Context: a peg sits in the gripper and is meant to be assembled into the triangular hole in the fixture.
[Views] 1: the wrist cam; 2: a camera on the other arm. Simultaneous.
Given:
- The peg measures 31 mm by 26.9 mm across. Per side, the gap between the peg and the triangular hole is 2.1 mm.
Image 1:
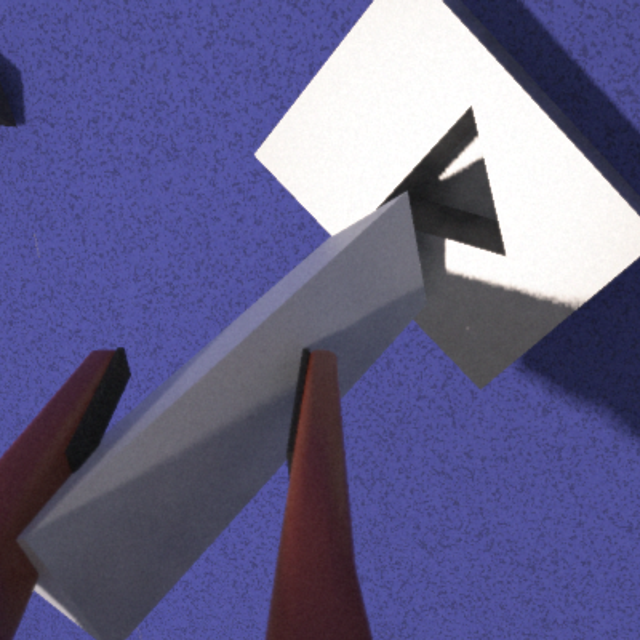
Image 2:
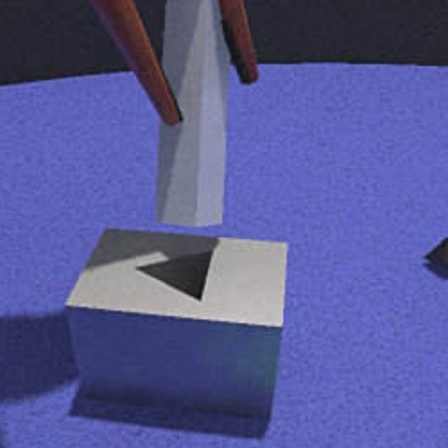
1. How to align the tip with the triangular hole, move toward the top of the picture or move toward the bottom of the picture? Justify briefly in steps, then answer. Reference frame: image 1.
Tip at x=386, y=245, triangular hole at x=448, y=194
Gap along the axis ≈ 15.0 mm
Pushed straight in, it lands at x=402, y=235
Its miss has a component of 43.2 px toward the bottom of the picture
Scale that way ≈ 3.91 px/mm
Offset = 43.2 / 3.91 = 11.0 mm
Answer: Up

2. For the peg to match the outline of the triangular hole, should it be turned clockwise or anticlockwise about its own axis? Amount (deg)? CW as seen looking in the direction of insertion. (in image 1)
Anticlockwise, 14°

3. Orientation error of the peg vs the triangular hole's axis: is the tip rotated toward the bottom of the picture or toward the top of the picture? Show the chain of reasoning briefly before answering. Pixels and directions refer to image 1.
Tip at x=386, y=245
50 mm back along its center line: x=262, y=365
If it were straight, that would be at x=315, y=293
The difference has a component of 85.9 px toward the bottom of the picture
At about 4.84 px/mm, that's 85.9 / 4.84 = 17.7 mm
Its back end leans asin(17.7 / 50) = 21° that way, so its tip points toward the top of the picture
Answer: Up

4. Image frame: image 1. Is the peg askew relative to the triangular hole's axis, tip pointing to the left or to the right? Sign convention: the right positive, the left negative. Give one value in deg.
17

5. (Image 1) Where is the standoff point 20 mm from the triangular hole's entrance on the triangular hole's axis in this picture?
x=431, y=204

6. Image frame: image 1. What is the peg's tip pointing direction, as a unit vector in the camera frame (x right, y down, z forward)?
[0.53, -0.62, 0.58]

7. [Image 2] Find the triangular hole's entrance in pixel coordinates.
x=182, y=272

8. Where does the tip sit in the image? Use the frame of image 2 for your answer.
x=191, y=223

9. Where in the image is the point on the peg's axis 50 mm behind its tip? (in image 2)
x=196, y=112

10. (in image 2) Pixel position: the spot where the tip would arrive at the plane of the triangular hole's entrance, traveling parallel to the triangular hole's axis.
x=191, y=251

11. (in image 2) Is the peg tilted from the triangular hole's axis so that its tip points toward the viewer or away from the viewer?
Toward

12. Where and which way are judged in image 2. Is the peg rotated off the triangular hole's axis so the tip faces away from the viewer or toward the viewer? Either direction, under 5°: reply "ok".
Toward

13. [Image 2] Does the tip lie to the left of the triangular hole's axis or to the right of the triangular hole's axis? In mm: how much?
Right, 4.0 mm
